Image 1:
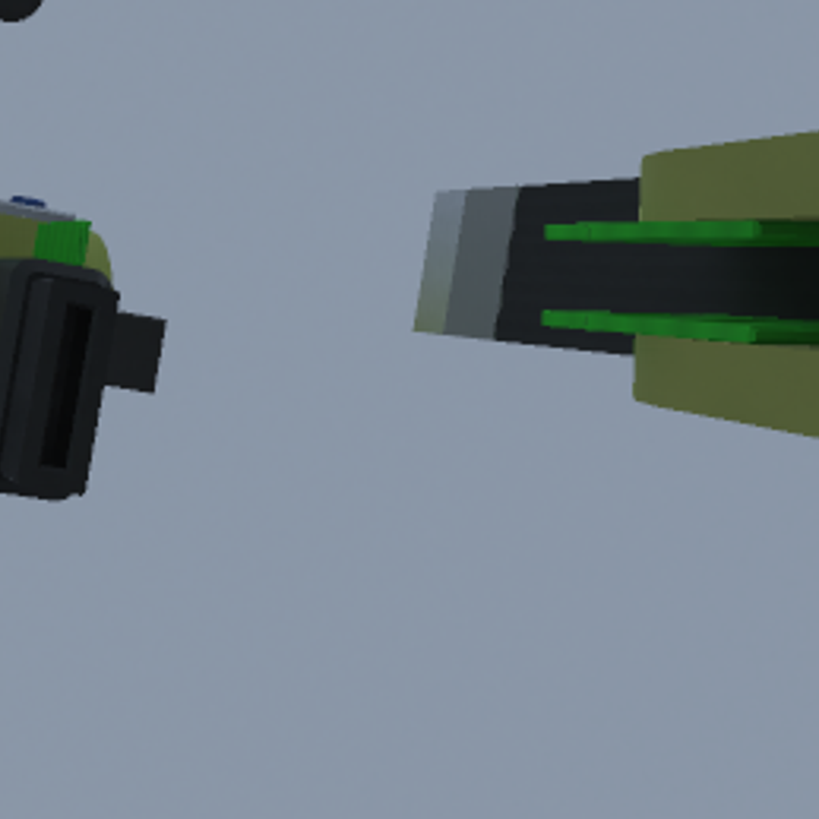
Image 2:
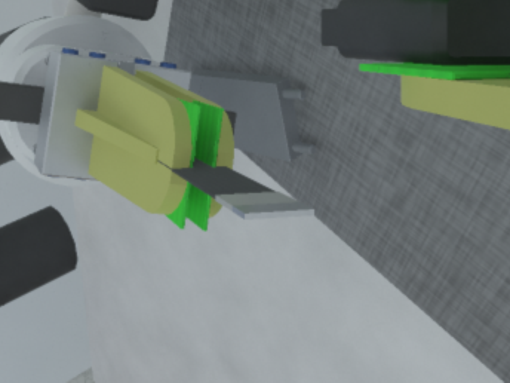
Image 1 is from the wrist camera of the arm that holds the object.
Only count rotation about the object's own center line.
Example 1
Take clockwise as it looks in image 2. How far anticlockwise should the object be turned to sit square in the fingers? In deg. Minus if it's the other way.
-8
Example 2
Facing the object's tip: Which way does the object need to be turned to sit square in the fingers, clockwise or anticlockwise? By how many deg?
8° clockwise
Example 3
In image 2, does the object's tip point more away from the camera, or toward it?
Toward
